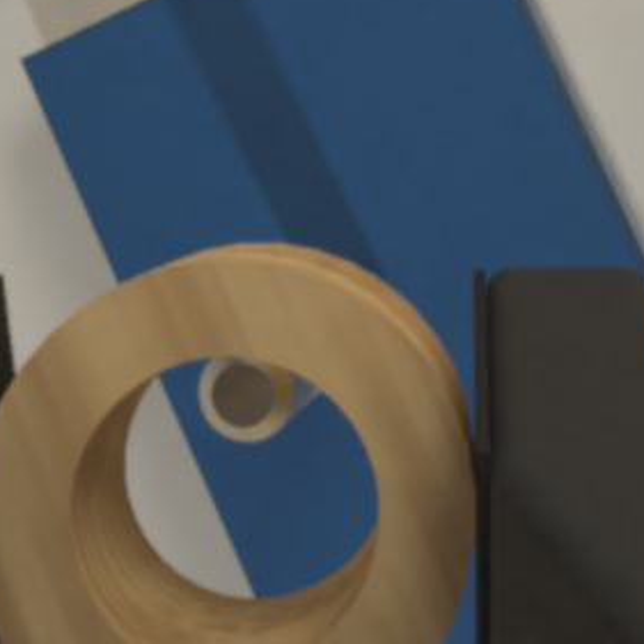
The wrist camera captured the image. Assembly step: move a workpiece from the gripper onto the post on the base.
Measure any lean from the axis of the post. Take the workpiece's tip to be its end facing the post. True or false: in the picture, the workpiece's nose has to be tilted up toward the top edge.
True
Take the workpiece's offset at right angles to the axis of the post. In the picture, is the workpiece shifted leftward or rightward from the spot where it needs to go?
It's shifted rightward.
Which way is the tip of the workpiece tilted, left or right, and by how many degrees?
Left, 7 degrees
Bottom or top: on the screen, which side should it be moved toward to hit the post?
top
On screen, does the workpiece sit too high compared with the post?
No
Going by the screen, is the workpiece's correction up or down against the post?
The correction is up on the screen.
